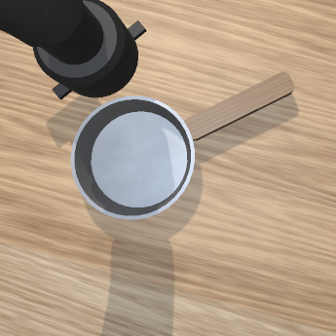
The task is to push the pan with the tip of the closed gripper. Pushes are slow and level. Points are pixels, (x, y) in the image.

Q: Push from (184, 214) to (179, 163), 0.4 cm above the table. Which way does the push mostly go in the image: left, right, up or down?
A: up

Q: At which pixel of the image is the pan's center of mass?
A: (147, 153)

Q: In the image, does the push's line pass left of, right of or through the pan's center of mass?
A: Right of it

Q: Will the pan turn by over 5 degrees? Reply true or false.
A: true
